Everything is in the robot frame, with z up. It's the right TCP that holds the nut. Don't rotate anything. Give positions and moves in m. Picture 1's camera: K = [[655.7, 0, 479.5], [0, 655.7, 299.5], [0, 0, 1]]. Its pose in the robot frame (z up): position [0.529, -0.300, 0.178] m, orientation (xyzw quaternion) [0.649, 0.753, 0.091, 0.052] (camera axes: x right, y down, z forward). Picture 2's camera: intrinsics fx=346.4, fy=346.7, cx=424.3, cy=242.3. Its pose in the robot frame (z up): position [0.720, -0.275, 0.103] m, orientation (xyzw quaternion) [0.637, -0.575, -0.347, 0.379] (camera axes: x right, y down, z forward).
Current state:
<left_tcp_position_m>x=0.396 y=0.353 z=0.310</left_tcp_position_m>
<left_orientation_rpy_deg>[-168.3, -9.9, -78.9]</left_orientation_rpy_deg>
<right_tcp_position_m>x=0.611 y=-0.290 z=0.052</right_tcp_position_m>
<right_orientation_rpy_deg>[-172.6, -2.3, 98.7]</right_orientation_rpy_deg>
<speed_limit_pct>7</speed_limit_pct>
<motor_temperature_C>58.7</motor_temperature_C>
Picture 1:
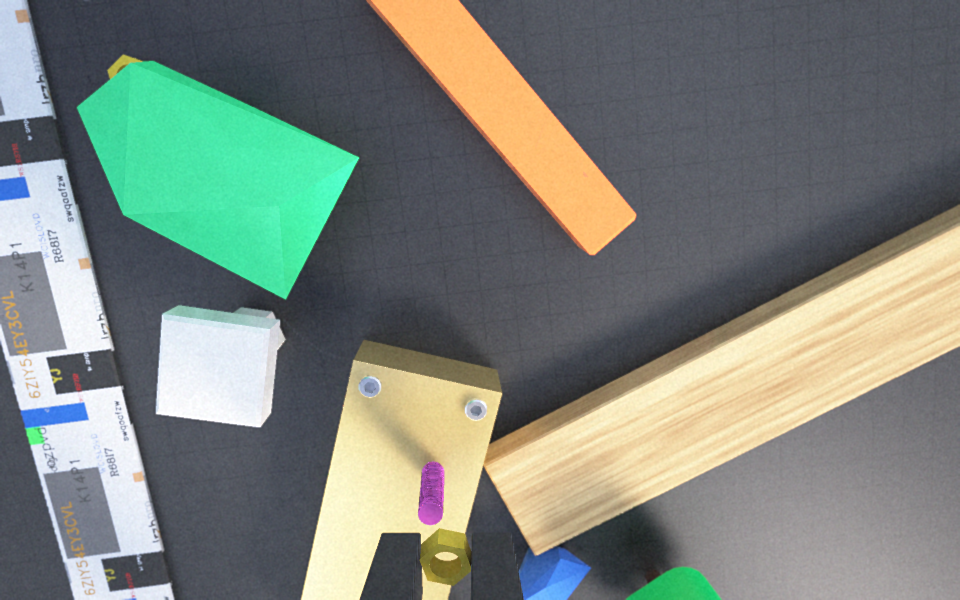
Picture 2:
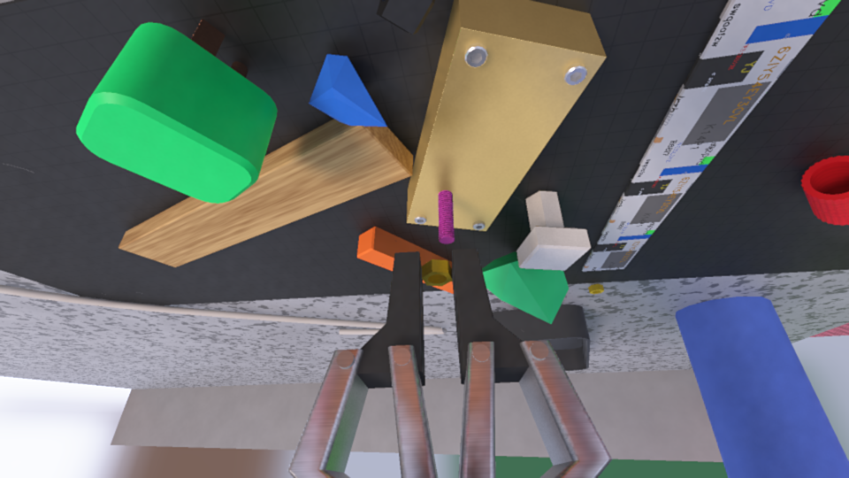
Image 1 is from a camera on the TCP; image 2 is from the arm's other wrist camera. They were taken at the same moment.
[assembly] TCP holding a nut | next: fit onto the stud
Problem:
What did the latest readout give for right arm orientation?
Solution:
[-172.6, -2.3, 98.7]
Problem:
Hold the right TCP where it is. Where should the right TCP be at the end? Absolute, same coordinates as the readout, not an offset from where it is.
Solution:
x=0.611 y=-0.290 z=0.052
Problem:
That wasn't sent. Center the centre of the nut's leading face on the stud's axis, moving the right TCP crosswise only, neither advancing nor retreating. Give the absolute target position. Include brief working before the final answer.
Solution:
Now at x=0.611 y=-0.290 z=0.052
Move by x=-0.001 y=-0.004 z=0.000
x: 0.611 - 0.001 = 0.610
y: -0.290 - 0.004 = -0.294
z: 0.052 + 0.000 = 0.052
Final answer: x=0.610 y=-0.294 z=0.052
